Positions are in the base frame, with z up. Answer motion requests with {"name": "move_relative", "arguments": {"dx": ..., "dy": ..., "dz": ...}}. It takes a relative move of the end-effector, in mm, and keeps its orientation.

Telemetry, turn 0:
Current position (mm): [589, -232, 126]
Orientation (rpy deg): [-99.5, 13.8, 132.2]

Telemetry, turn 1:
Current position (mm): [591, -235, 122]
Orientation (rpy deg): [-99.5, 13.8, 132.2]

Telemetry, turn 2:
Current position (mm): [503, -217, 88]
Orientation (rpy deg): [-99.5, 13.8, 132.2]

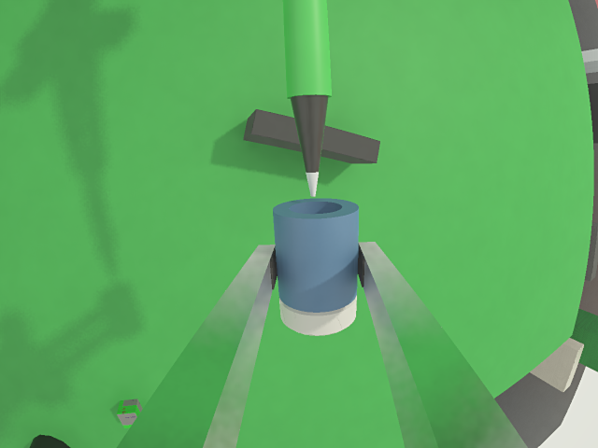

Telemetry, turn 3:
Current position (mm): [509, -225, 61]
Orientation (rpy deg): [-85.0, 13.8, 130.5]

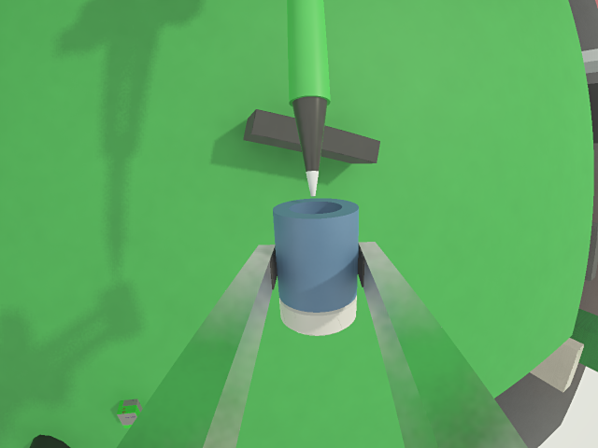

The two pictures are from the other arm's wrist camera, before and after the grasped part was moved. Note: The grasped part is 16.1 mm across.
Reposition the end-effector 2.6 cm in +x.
{"name": "move_relative", "arguments": {"dx": 26, "dy": 0, "dz": 0}}

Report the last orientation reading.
[-85.0, 13.8, 130.5]
